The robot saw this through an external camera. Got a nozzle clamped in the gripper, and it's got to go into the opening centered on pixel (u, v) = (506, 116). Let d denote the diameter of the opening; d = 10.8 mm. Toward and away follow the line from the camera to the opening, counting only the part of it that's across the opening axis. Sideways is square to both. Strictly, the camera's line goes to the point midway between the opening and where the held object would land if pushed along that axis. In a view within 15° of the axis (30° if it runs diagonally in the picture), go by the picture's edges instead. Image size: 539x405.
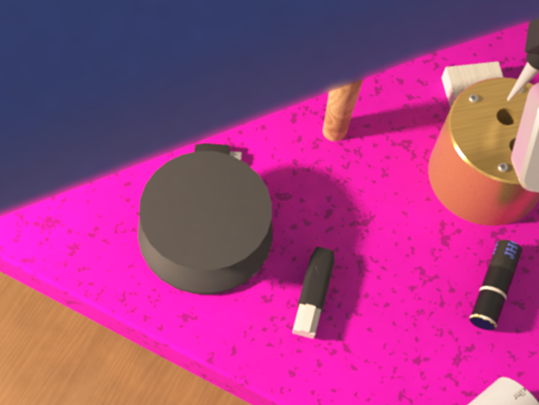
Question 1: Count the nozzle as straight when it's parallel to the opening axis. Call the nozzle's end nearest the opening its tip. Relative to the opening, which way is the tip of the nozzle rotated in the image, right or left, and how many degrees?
Left, 6 degrees

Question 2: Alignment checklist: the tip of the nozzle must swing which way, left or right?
right

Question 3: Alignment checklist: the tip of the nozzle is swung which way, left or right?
left

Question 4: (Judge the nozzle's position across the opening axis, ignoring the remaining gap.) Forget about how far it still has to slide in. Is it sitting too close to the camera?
No

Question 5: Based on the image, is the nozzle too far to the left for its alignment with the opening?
Yes

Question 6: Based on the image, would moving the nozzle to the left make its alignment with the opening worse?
Yes
